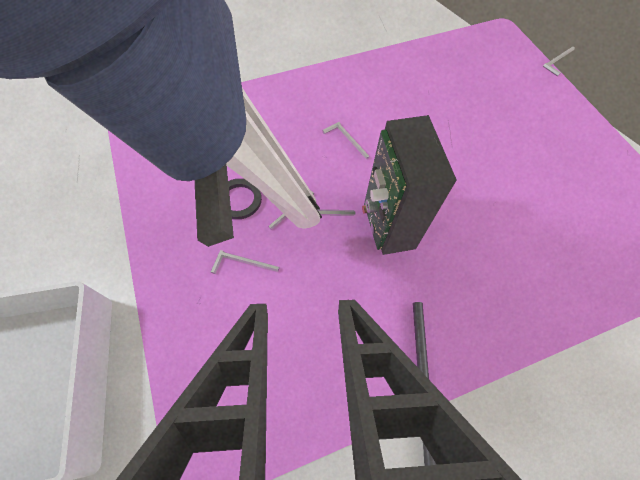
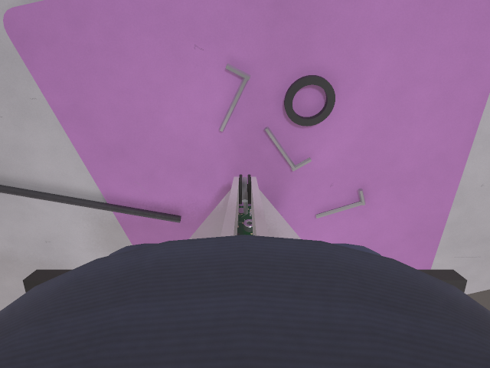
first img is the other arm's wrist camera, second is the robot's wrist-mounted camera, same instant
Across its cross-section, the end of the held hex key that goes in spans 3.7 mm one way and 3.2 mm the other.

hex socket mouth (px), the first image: (367, 206)
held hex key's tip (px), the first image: (354, 213)
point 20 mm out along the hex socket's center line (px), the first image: (335, 211)
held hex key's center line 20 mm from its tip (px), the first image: (324, 212)
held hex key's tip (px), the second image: (246, 212)
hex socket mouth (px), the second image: (249, 222)
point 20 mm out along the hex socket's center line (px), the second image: (249, 201)
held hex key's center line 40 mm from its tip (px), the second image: (244, 180)
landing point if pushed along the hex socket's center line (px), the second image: (246, 221)
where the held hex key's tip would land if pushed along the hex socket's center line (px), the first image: (368, 210)

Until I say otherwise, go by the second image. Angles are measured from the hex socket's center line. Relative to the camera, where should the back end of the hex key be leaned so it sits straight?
Away from the camera

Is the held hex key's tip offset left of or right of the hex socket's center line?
left

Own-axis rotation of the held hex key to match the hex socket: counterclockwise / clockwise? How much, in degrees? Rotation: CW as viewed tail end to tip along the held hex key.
Hard to tell from this view: somewhere between 53.0° clockwise and 14.0° counterclockwise. I'd look again from closer, or from another side.

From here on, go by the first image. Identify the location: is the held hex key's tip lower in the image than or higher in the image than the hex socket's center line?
lower

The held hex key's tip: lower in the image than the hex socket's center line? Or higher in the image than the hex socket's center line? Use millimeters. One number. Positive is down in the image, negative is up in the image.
2.8
